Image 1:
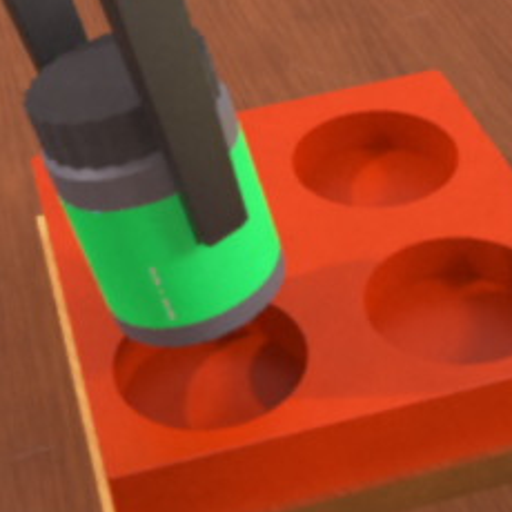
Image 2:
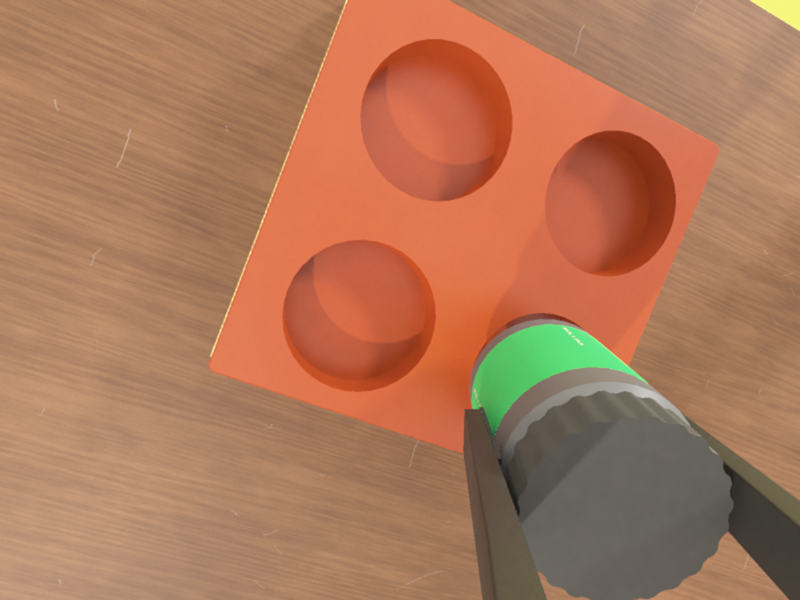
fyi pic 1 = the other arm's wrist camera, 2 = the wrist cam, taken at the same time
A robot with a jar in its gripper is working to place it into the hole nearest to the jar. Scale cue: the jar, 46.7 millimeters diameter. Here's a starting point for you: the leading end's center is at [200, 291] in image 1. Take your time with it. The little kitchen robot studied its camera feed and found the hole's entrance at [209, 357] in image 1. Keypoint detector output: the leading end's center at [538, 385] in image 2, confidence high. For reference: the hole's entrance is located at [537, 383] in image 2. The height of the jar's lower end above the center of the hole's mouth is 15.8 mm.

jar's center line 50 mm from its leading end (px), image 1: [136, 129]
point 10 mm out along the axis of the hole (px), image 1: [206, 330]
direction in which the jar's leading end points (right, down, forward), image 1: [0.28, 0.76, 0.59]
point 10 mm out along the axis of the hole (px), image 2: [550, 391]
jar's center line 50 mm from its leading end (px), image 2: [595, 470]
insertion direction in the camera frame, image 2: [-0.18, -0.12, 0.98]
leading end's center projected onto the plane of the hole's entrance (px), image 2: [519, 372]
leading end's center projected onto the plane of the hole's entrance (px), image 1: [207, 336]

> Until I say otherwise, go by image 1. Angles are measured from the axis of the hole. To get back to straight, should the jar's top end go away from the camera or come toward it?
Toward

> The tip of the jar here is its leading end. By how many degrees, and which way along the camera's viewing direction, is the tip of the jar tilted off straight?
6° toward the camera

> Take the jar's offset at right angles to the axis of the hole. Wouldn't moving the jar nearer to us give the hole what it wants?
Yes

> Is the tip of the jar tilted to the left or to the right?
The tip is tilted to the right.

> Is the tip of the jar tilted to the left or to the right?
The tip is tilted to the right.

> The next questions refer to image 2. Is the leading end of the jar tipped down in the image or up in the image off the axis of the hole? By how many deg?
up, 7°
